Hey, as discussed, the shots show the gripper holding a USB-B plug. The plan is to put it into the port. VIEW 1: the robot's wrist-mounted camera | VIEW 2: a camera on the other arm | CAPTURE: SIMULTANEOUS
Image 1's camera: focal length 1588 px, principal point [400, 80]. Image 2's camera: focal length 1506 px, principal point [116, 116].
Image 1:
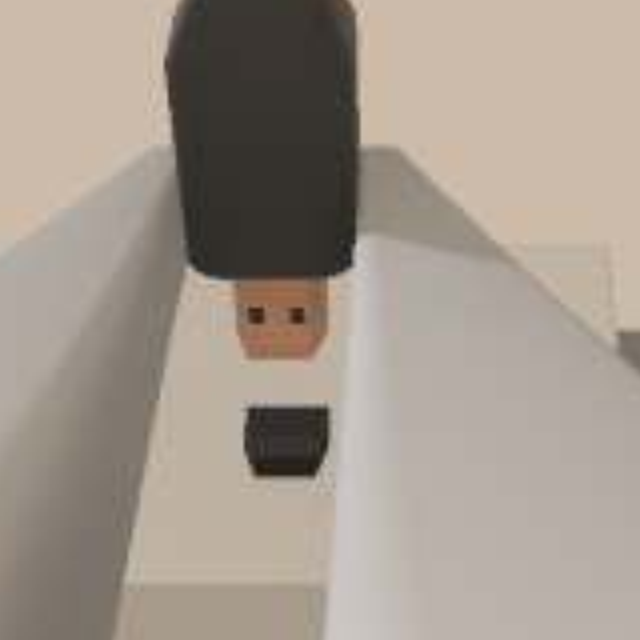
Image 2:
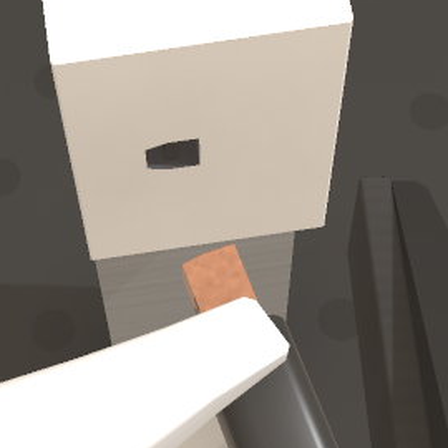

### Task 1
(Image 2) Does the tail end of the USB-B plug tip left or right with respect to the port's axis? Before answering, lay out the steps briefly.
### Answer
Tip at [207, 262]
20 mm back along its center line: [261, 398]
If it were straight, that would be at [232, 405]
The difference has a component of 30.3 px right
At about 7.79 px/mm, that's 30.3 / 7.79 = 3.9 mm
Its tail end leans asin(3.9 / 20) = 11° that way, so its tip points left
So: right
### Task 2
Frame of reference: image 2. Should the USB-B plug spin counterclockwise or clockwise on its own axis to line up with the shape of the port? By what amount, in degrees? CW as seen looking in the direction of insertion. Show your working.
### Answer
Across its tip, its midline runs from [182, 271] to [233, 254]
Matched to the port, that would run from [182, 271] to [233, 254]
So it's rolled about 0°
So: 0°
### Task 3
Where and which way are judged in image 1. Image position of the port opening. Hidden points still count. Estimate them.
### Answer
[286, 441]
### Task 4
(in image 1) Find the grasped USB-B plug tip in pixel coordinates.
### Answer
[282, 330]
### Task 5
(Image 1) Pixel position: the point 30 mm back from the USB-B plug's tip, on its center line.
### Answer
[264, 65]
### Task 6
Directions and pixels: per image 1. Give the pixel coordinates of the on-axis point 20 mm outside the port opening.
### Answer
[274, 331]
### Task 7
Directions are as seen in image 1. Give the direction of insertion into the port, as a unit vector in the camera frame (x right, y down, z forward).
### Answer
[0.00, 0.65, 0.76]
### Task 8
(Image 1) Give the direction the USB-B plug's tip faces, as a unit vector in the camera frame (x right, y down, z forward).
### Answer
[0.00, 0.79, 0.62]
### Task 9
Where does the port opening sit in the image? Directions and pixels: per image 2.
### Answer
[172, 155]
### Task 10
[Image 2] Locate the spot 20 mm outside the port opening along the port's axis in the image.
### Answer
[195, 288]
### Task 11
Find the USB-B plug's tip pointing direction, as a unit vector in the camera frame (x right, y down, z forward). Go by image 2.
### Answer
[-0.32, -0.82, 0.47]
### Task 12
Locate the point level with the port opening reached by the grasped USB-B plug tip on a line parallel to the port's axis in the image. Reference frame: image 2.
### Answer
[189, 154]
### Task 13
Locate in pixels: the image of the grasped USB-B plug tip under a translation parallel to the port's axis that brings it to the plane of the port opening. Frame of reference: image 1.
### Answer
[292, 420]
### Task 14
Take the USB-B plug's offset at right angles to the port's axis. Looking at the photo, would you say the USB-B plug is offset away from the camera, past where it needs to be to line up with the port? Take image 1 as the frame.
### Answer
Yes
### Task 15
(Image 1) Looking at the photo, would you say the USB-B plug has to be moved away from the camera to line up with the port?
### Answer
No
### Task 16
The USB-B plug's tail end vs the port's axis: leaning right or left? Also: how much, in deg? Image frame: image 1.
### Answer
right, 1°
